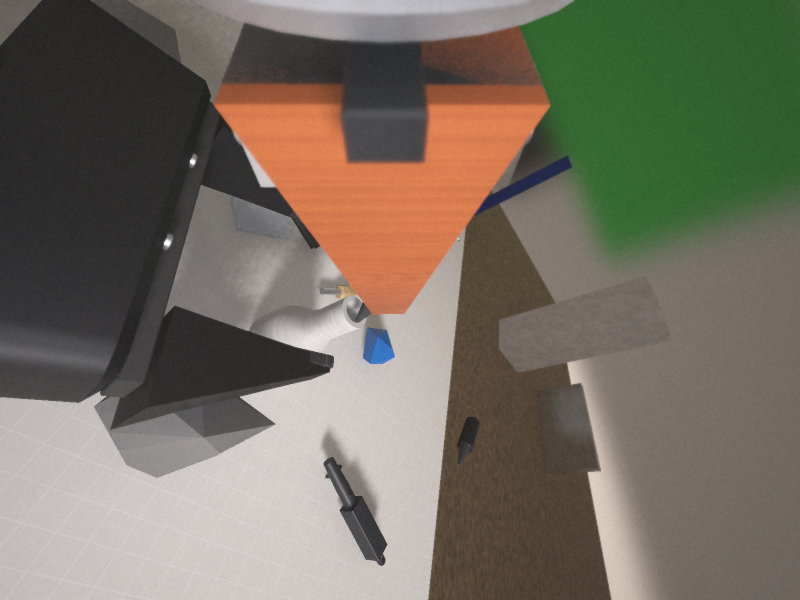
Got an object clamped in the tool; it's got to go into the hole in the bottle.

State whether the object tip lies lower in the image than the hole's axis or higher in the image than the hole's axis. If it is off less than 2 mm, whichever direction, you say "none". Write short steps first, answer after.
Tip at (357, 320), hole at (355, 311)
Gap along the axis ≈ 0.5 mm
Pushed straight in, it lands at (356, 320)
Its miss has a component of 9.1 px down in the image
Scale that way ≈ 2.08 px/mm
Offset = 9.1 / 2.08 = 4.4 mm
Final answer: lower

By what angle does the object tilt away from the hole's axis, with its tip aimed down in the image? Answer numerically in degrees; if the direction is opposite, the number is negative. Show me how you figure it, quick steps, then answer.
Tip at (357, 320)
10 mm back along its center line: (367, 308)
If it were straight, that would be at (372, 314)
The difference has a component of 7.6 px up in the image
At about 2.17 px/mm, that's 7.6 / 2.17 = 3.5 mm
Its tail end leans asin(3.5 / 10) = 20° that way, so its tip points down in the image
Final answer: 20

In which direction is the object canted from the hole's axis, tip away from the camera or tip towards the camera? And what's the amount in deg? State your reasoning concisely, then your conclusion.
Tip at (357, 320)
10 mm back along its center line: (367, 308)
If it were straight, that would be at (372, 314)
The difference has a component of 1.6 px towards the camera
At about 1.33 px/mm, that's 1.6 / 1.33 = 1.2 mm
Its tail end leans asin(1.2 / 10) = 7° that way, so its tip points away from the camera
Final answer: 7° away

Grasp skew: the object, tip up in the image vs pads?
no

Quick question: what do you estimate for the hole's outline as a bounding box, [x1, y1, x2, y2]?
[346, 300, 363, 322]

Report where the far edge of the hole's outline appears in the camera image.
(361, 309)

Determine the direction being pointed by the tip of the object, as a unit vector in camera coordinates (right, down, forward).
[-0.54, 0.59, 0.60]

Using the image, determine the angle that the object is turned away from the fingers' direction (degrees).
35

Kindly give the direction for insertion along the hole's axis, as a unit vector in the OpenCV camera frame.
[-0.79, 0.32, 0.53]

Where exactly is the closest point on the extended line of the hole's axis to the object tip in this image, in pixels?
(355, 311)
